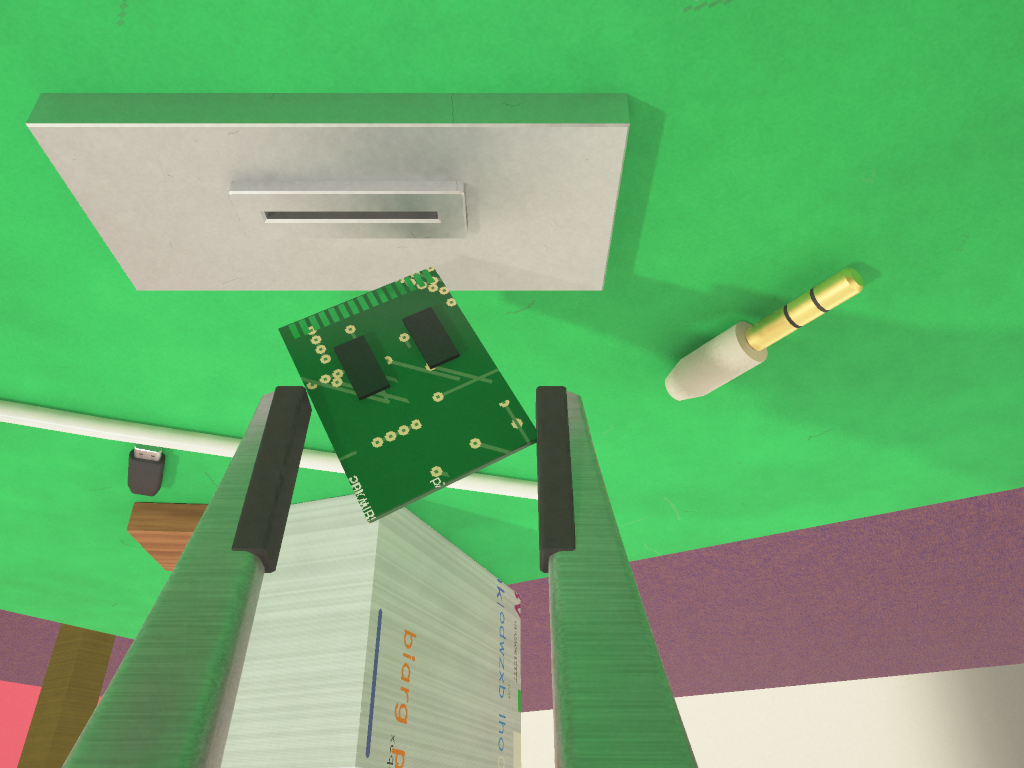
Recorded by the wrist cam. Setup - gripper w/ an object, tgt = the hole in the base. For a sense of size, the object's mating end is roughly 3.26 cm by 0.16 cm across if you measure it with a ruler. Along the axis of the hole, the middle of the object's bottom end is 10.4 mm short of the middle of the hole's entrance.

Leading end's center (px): (358, 298)
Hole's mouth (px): (351, 217)
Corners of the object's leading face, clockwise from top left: (277, 328), (432, 265), (433, 270), (279, 332)
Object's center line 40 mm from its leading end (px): (446, 460)
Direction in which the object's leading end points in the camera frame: [-0.48, -0.75, 0.46]
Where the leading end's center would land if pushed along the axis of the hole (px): (363, 258)
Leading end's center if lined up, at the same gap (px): (345, 258)

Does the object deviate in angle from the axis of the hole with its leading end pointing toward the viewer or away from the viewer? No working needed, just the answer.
Away

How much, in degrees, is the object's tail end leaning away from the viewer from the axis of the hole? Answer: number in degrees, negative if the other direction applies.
-8

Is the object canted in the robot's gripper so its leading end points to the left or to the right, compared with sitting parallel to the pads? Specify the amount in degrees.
Left, 28 degrees

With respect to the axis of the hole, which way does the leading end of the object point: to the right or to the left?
Left

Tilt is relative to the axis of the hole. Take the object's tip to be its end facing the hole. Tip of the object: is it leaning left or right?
Left.

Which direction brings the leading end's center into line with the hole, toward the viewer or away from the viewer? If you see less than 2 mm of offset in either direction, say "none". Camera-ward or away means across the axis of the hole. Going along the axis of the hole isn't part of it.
Toward

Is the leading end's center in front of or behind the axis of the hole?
Behind
